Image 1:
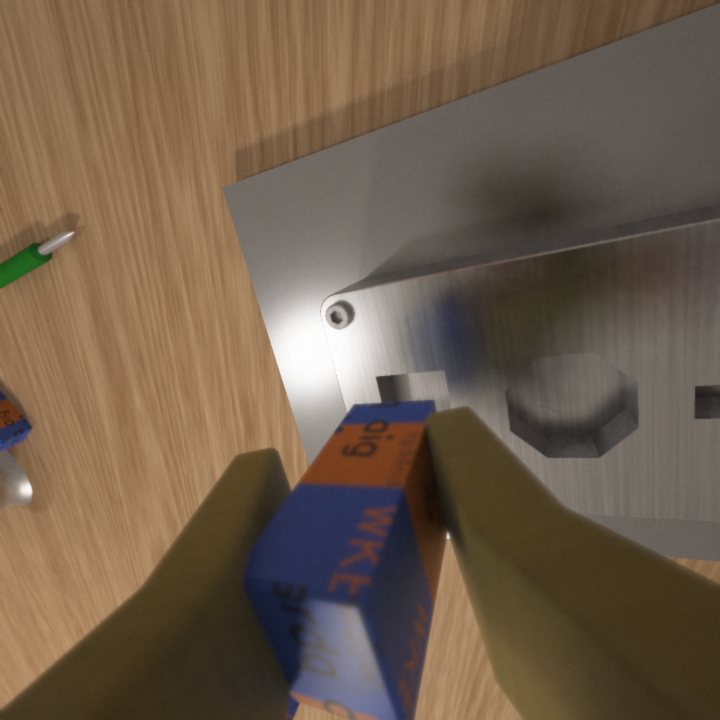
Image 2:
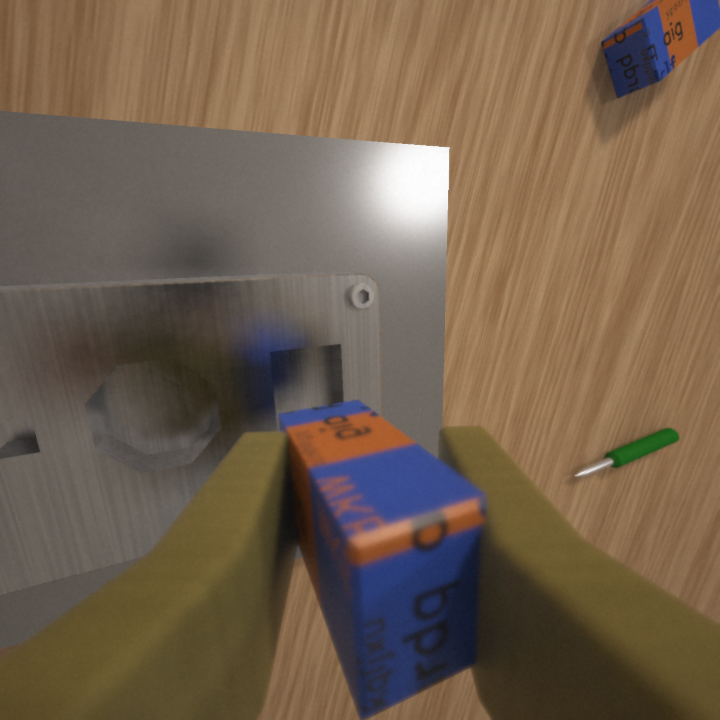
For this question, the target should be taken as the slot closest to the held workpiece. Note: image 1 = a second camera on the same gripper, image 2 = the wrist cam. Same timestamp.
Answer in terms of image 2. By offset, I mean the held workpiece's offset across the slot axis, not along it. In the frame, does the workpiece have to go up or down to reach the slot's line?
It has to go up in the frame.
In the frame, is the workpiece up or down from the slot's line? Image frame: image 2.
It's down from the line in the frame.
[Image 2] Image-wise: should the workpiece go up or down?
Up
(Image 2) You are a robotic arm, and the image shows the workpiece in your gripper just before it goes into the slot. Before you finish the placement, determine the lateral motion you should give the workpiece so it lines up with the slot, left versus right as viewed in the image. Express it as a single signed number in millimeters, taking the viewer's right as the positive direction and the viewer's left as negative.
+3 mm
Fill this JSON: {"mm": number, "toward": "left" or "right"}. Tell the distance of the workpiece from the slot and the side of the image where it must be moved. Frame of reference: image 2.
{"mm": 3, "toward": "right"}
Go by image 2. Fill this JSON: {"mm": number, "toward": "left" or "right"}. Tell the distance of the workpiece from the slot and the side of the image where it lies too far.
{"mm": 3, "toward": "left"}
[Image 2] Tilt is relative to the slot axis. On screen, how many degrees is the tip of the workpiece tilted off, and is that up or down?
3°, down
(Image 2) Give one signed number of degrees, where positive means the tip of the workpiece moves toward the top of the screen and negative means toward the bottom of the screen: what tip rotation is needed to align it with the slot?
3
